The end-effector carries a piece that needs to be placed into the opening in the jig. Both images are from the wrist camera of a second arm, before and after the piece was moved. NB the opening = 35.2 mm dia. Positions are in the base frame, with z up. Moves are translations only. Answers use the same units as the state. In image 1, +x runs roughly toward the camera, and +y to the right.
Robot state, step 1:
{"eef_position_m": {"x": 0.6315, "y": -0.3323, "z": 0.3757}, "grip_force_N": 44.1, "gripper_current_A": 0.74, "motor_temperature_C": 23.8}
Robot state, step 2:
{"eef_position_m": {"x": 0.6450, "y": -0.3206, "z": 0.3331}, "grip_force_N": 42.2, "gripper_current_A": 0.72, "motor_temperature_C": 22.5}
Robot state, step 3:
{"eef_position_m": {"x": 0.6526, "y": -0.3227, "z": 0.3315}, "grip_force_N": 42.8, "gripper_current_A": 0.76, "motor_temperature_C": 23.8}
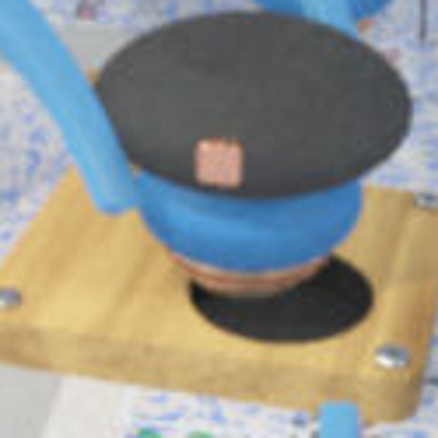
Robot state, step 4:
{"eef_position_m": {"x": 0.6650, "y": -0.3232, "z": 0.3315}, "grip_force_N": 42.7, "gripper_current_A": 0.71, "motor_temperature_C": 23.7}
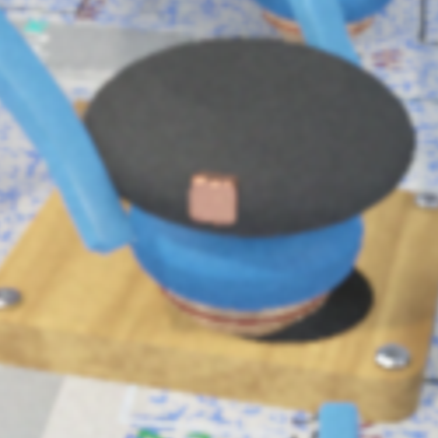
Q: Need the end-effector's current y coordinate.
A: -0.3232 m
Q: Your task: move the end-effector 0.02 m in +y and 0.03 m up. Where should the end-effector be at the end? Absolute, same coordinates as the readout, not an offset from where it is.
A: {"x": 0.6650, "y": -0.3032, "z": 0.3615}
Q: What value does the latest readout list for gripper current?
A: 0.71 A
